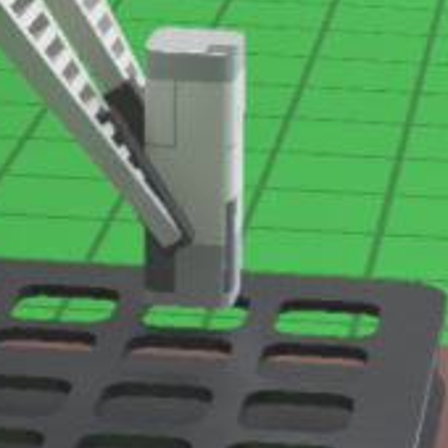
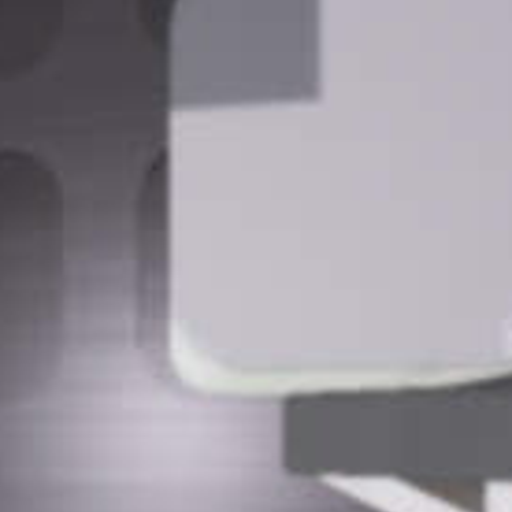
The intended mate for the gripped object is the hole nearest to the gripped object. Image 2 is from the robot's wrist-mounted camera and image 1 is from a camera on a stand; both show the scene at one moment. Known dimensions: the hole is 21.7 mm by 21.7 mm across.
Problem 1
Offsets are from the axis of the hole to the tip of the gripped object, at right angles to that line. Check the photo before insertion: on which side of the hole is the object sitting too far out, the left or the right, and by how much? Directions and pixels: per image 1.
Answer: The left, 0.7 mm
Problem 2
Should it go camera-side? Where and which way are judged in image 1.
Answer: Yes.
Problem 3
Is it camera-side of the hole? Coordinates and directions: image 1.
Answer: No.
